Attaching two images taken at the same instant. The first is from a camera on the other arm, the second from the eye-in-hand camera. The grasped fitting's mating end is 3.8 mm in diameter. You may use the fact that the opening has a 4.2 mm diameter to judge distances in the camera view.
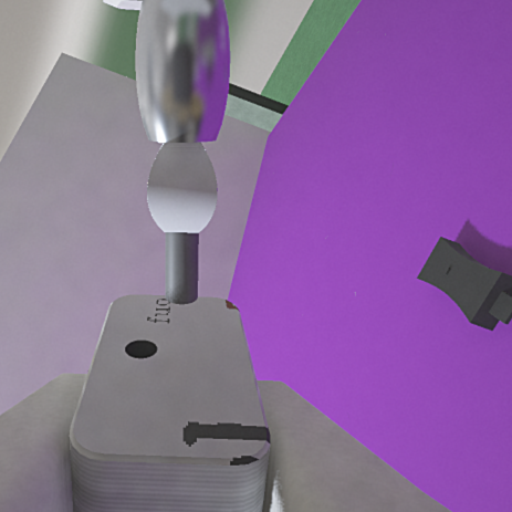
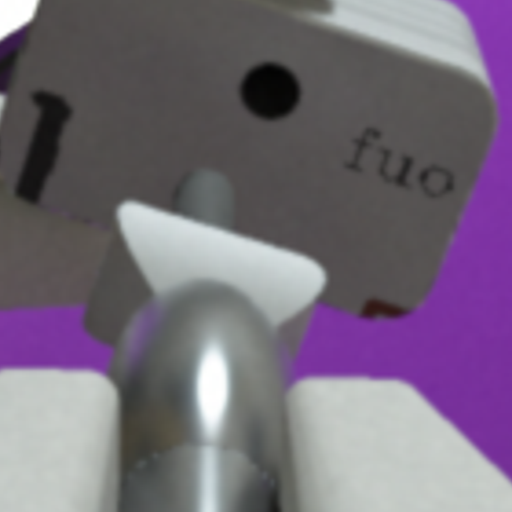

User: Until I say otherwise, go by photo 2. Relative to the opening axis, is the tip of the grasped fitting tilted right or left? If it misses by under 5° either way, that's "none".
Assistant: none

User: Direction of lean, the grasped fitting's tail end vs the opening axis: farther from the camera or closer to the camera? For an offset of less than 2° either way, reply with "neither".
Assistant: neither

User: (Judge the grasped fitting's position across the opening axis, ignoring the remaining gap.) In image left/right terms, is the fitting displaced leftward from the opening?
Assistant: Yes

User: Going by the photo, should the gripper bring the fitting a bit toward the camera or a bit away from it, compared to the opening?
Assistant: A bit toward the camera, 4.2 mm.
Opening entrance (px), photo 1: (141, 348)
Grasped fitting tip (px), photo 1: (181, 297)
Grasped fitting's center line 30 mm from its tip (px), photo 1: (183, 16)
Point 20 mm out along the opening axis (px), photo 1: (142, 197)
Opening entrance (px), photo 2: (270, 91)
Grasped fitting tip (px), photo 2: (204, 195)
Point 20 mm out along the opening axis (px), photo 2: (260, 220)
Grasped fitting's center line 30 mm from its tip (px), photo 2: (199, 482)
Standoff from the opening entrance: 8.8 mm
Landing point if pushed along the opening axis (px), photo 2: (213, 142)
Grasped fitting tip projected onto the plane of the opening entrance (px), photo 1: (179, 362)
